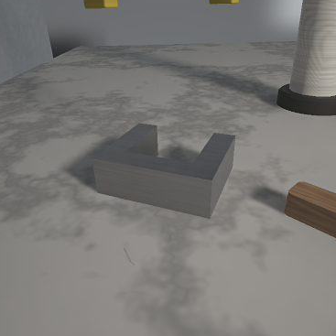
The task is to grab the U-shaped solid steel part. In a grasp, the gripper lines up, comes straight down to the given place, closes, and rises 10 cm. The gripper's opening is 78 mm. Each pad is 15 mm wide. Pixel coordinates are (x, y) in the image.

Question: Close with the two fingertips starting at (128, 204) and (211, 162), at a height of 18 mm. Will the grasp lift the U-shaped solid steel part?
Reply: No.
